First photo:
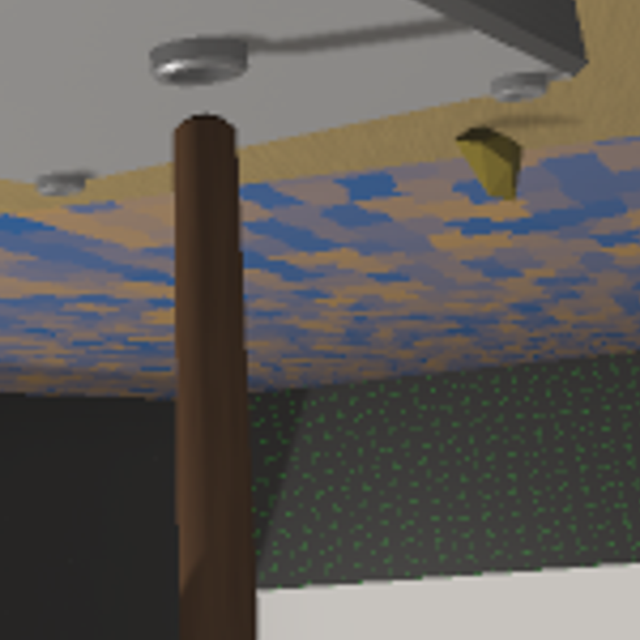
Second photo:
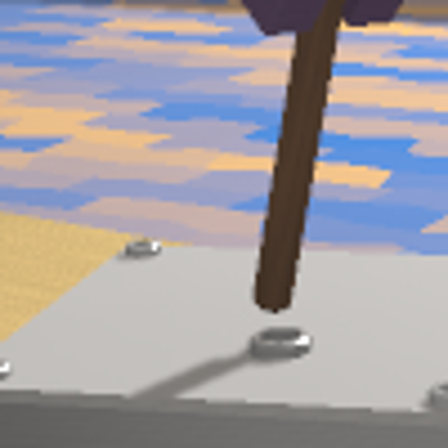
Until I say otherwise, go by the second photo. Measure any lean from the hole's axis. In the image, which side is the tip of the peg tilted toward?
Left

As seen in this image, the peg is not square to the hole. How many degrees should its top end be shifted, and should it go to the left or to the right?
12 degrees, to the left

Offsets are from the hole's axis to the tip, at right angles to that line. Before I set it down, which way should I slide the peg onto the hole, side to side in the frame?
Right

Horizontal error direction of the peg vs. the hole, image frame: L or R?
L

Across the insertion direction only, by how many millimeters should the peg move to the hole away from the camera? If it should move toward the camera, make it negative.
-1 mm

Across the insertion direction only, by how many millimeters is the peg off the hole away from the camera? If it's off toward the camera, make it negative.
+1 mm

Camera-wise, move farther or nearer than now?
Nearer

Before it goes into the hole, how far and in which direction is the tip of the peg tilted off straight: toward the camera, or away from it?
9° away from the camera

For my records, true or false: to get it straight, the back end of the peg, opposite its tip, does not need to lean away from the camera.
False

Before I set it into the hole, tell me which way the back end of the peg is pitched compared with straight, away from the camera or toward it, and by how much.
Toward the camera by 9°
